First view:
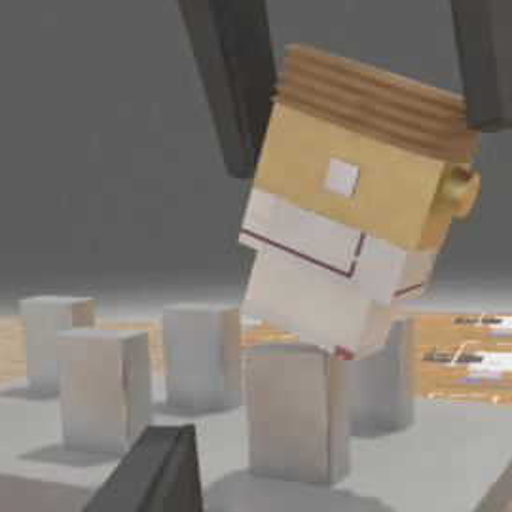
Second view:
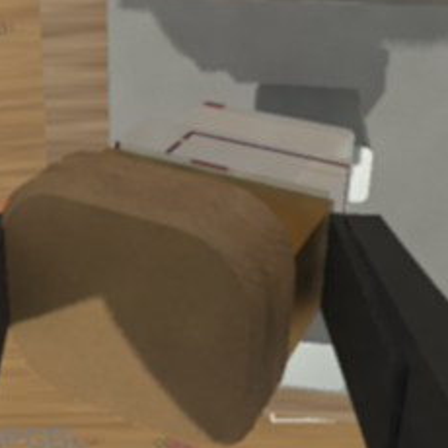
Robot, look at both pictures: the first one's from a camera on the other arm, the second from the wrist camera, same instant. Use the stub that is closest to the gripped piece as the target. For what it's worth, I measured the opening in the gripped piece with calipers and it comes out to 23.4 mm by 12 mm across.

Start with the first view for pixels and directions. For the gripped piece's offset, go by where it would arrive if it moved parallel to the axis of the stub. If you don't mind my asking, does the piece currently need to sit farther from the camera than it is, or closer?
farther

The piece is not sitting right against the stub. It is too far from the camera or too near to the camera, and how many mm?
Too near to the camera, by 7.3 mm.

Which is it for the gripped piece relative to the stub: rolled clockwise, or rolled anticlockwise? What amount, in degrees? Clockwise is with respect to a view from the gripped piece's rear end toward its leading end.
0°

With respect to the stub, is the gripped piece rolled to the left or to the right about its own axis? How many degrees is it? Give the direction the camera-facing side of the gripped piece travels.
0°

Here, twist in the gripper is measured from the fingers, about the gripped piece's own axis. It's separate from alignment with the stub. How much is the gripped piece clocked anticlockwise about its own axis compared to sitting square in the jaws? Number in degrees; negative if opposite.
0

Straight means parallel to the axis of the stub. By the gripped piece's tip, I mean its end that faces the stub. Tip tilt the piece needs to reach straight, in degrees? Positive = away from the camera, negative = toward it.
-9°

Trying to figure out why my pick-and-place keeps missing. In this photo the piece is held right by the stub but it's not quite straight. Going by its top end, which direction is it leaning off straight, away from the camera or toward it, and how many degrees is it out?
Toward the camera, 9°

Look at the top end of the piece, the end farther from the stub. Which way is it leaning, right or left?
Right

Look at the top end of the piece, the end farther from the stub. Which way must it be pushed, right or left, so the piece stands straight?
Left
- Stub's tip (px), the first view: (295, 346)
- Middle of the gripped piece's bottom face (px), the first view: (313, 329)
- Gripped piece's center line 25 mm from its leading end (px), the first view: (345, 225)
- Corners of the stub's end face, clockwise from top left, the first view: (240, 347), (265, 338), (350, 344), (329, 354)
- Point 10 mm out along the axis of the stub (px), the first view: (294, 304)
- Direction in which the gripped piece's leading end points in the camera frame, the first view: [-0.30, 0.90, 0.32]
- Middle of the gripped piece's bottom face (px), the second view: (272, 158)
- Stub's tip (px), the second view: (308, 171)
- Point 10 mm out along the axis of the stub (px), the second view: (310, 195)
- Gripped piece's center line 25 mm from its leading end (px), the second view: (218, 216)
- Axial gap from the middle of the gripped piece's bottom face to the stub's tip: 5.1 mm
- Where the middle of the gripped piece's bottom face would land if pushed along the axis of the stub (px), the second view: (273, 147)
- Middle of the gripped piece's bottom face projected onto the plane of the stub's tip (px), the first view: (314, 352)

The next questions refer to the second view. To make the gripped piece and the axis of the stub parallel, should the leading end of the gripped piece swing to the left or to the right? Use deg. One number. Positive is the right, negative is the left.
-20

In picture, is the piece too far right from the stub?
No
